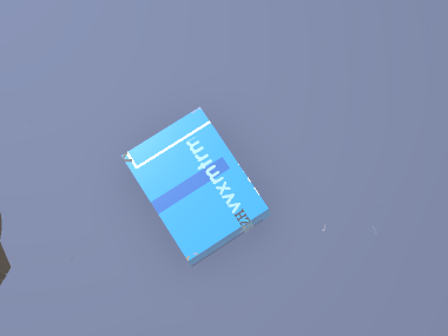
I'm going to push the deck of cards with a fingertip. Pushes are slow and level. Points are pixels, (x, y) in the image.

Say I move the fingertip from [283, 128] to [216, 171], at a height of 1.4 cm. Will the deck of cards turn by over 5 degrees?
No
